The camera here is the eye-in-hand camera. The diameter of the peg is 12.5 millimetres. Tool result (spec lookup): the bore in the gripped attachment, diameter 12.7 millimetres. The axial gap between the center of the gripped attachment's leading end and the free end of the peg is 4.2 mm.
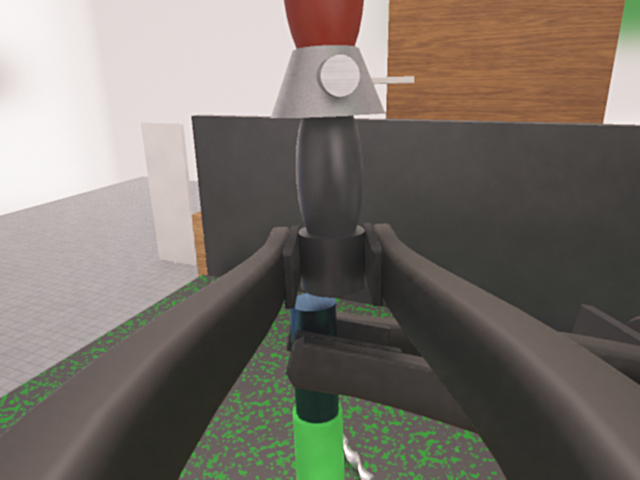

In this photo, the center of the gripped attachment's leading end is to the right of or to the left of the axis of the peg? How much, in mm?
Right, 5.6 mm
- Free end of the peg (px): (312,301)
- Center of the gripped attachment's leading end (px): (333,286)
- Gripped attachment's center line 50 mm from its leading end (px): (326,88)
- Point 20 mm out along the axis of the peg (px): (309,229)
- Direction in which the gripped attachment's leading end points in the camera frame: [0.04, 0.96, 0.26]
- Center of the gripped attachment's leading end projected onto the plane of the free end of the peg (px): (333,300)
